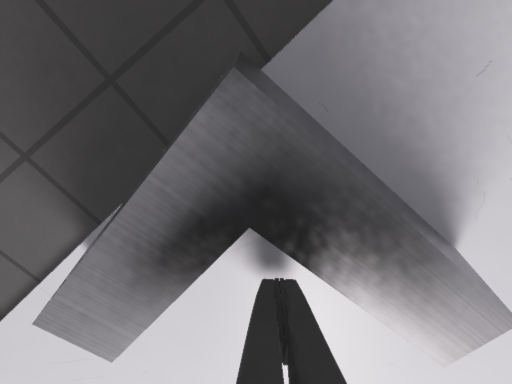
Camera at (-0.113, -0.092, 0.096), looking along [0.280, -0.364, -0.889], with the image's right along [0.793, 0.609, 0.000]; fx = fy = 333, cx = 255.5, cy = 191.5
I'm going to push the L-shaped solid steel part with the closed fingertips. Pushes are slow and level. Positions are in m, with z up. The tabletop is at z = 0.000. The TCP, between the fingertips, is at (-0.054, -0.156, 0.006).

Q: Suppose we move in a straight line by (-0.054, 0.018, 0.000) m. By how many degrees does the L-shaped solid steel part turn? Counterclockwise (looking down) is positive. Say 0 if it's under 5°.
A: -23
